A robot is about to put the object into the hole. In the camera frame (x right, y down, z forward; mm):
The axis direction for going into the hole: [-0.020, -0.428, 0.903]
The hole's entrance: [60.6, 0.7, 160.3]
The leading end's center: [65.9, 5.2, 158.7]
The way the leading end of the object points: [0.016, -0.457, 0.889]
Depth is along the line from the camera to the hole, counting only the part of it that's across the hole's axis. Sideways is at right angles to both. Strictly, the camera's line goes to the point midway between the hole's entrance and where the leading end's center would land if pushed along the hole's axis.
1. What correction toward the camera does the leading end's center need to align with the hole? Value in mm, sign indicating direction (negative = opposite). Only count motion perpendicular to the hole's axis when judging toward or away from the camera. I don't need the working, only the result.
+6.0

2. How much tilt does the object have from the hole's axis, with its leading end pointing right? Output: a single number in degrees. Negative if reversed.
+3

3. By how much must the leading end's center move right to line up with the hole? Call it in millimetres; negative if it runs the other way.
-1.5
